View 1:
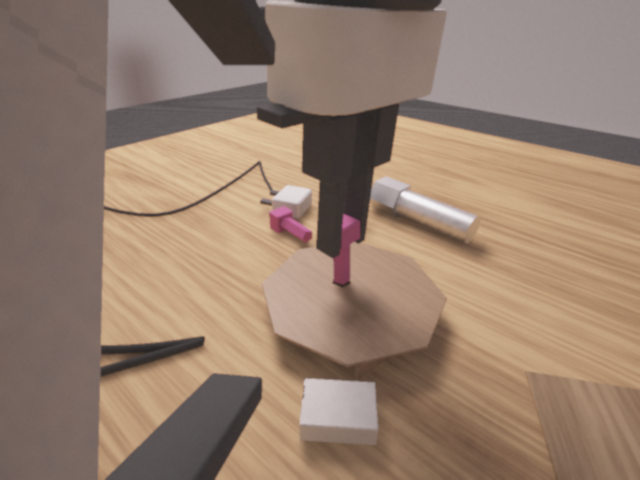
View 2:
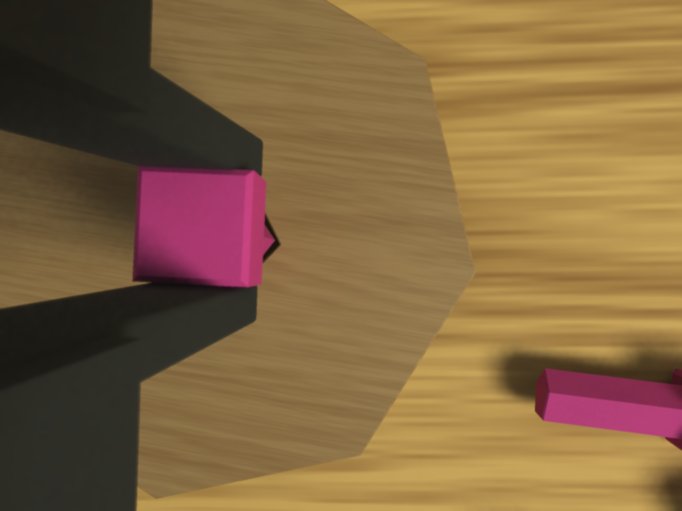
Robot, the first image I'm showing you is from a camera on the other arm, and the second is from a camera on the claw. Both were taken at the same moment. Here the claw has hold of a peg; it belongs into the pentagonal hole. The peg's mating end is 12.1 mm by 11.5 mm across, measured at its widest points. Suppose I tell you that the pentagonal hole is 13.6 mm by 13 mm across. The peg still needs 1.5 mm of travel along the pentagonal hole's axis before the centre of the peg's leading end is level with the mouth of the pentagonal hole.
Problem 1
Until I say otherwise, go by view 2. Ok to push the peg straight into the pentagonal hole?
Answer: Not yet. Swing the peg's rear end 3° to the left, pivoting on its leading end. Turn it 7° clockwise, as seen from its rear end. Then push it straight in.
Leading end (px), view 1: (341, 279)
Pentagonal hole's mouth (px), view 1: (341, 280)
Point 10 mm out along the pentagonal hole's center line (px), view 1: (342, 269)
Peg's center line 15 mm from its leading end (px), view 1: (341, 262)
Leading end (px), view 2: (247, 239)
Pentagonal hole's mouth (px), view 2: (249, 239)
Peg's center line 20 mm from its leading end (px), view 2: (229, 234)
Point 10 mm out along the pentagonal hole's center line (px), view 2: (238, 238)
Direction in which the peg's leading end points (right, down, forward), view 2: [0.02, 0.01, 1.00]
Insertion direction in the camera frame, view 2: [0.07, -0.01, 1.00]
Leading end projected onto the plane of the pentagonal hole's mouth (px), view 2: (248, 239)
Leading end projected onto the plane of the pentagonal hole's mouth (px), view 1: (341, 281)
